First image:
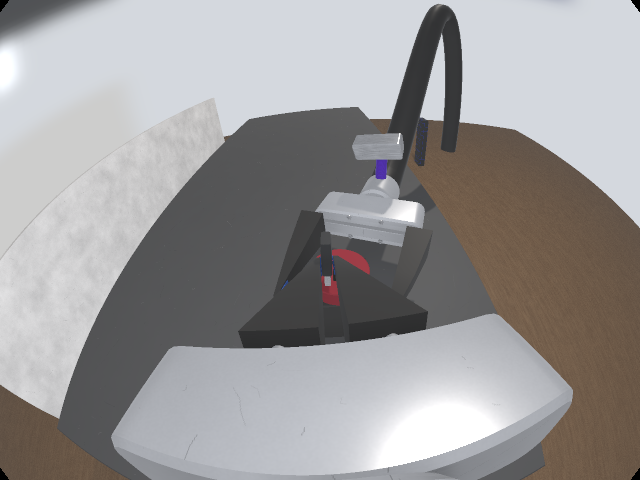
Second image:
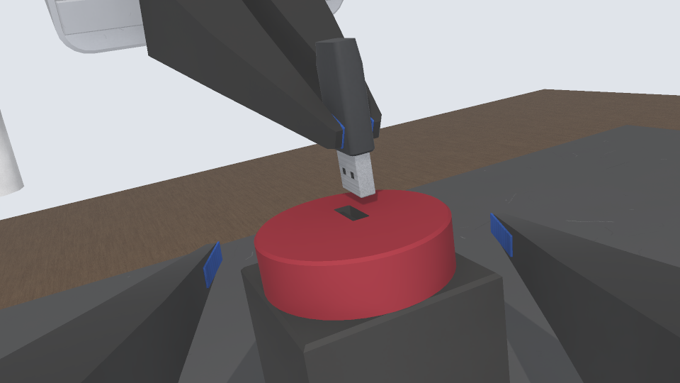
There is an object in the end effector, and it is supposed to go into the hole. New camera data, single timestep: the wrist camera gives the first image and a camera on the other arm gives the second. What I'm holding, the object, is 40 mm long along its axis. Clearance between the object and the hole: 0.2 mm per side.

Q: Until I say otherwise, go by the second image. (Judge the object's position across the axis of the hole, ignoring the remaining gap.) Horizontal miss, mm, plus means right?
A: 3 mm
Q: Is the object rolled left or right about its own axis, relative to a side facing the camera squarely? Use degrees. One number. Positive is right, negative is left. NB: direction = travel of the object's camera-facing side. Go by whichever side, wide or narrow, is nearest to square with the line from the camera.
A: 23
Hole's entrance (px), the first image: [336, 274]
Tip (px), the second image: [358, 190]
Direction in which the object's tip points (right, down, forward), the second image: [0.16, 0.93, 0.33]
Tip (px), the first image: [327, 280]
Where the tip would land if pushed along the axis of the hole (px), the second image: [360, 200]
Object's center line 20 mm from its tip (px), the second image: [347, 119]
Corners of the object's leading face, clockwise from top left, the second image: [342, 187], [356, 183], [376, 193], [361, 198]
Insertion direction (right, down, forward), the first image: [0.09, 0.75, 0.65]
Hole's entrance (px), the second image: [351, 212]
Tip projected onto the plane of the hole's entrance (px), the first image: [328, 282]
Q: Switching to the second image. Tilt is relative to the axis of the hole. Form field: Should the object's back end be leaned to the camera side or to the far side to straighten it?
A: The back end should be leaned 3° to the far side.
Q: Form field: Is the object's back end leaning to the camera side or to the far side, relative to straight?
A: The back end leans 3° to the camera side.
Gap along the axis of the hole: 0.003 m
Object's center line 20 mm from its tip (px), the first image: [326, 260]
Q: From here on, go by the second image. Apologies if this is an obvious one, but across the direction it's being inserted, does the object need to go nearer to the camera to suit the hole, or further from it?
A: nearer
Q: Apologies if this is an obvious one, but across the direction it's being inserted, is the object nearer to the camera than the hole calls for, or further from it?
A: further
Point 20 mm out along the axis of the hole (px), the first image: [334, 256]
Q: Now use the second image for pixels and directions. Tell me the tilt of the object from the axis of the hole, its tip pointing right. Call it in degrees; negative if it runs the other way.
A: 1
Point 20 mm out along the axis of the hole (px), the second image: [339, 137]
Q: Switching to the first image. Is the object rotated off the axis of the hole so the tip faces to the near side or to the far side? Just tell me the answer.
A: Near side
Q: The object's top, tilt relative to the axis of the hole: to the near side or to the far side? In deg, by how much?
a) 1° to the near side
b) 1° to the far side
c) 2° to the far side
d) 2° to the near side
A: c
